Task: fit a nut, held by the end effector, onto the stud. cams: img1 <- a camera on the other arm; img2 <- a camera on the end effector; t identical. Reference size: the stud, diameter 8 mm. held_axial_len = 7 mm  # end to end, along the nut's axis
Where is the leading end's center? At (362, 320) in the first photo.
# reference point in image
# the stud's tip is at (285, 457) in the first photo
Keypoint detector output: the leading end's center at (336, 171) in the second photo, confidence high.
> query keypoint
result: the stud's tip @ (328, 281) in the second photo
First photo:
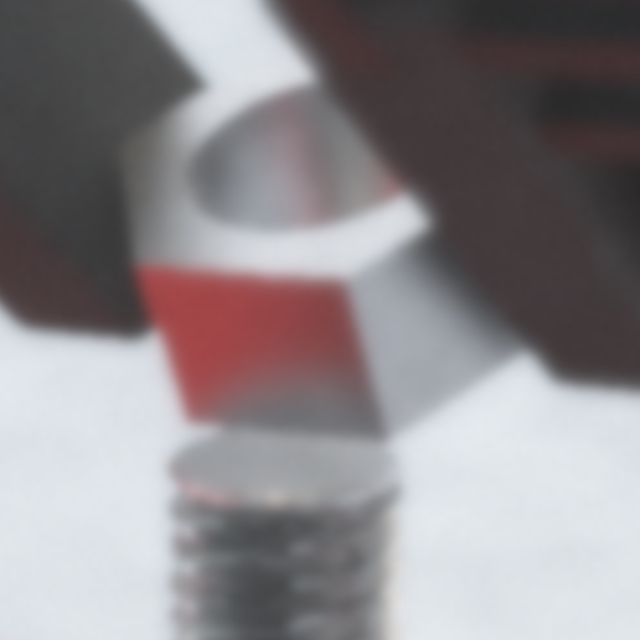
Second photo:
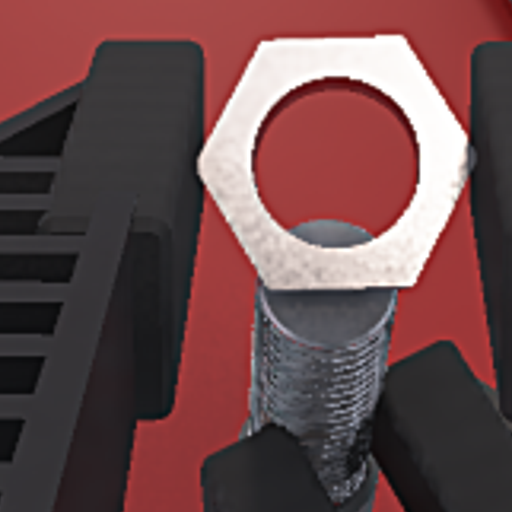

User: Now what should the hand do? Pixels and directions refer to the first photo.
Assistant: Tilt the nut's rear end 13° right and 20° farther from the camera, pivoting on its leading end. Shift the nut 2.5 mm left and 4.2 mm closer to the camera. Then guide it straight on.
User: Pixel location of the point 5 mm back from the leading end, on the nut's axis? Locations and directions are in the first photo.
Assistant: (329, 197)
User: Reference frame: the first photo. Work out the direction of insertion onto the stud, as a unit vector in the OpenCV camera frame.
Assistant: [0.00, 0.96, 0.29]
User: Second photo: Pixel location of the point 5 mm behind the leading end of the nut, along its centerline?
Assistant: (336, 164)
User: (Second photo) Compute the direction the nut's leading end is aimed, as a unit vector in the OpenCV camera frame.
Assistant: [0.02, 0.25, 0.97]
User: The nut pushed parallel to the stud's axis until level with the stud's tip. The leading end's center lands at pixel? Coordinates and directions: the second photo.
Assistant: (333, 200)
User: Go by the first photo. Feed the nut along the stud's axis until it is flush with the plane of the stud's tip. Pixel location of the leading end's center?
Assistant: (361, 419)
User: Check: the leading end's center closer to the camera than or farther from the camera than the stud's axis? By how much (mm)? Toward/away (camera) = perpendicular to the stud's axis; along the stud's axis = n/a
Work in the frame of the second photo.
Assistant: Farther, 4.9 mm
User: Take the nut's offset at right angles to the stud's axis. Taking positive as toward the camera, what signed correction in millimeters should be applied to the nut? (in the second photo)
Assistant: +4.9 mm
